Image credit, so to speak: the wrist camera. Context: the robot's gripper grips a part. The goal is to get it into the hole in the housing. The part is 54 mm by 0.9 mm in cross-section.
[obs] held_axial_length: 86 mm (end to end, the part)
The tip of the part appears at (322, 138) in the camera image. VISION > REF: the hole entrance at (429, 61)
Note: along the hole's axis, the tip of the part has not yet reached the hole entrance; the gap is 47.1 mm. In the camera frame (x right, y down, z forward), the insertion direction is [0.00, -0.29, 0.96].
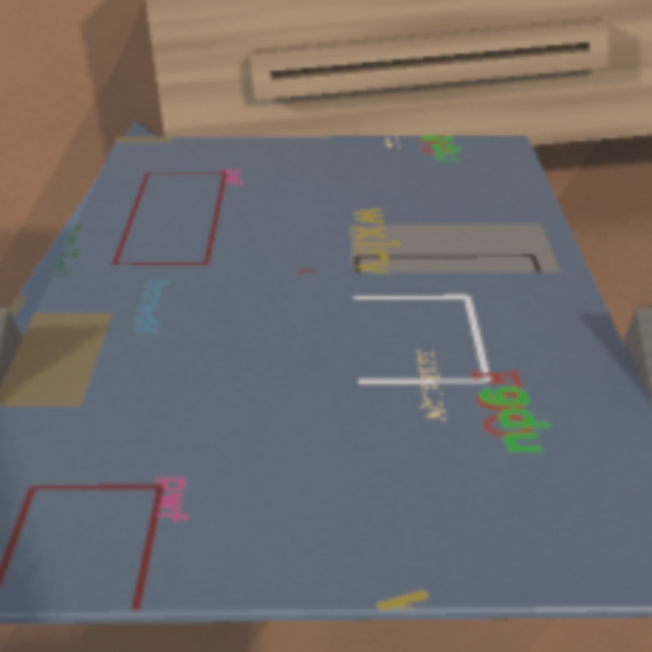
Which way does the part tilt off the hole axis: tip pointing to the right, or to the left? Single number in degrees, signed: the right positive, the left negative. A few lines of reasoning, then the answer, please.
Tip at (322, 138)
50 mm back along its center line: (322, 330)
If it were straight, that would be at (314, 283)
The difference has a component of 7.1 px to the right
At about 10.93 px/mm, that's 7.1 / 10.93 = 0.6 mm
Its rear end leans asin(0.6 / 50) = 1° that way, so its tip points to the left
Answer: -1
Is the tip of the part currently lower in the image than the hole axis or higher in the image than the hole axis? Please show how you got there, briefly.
Tip at (322, 138), hole at (429, 61)
Gap along the axis ≈ 47.1 mm
Pushed straight in, it lands at (326, 66)
Its miss has a component of 5.3 px toward the bottom of the picture
Scale that way ≈ 5.76 px/mm
Offset = 5.3 / 5.76 = 0.9 mm
Answer: Lower
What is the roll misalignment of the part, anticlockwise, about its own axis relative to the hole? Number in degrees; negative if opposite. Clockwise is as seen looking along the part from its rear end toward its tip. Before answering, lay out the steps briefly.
Across its tip, its midline runs from (127, 139) to (515, 138)
Matched to the hole, that would run from (130, 156) to (515, 121)
So it's rolled about 5° clockwise
Answer: -5
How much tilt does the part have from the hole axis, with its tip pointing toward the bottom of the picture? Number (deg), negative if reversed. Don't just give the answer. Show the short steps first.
Tip at (322, 138)
50 mm back along its center line: (322, 330)
If it were straight, that would be at (314, 283)
The difference has a component of 48.1 px toward the bottom of the picture
At about 10.09 px/mm, that's 48.1 / 10.09 = 4.8 mm
Its rear end leans asin(4.8 / 50) = 6° that way, so its tip points toward the top of the picture
Answer: -6
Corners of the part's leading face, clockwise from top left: (127, 136), (515, 134), (515, 141), (128, 142)
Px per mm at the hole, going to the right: 5.9
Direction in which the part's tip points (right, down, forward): [-0.01, -0.38, 0.92]
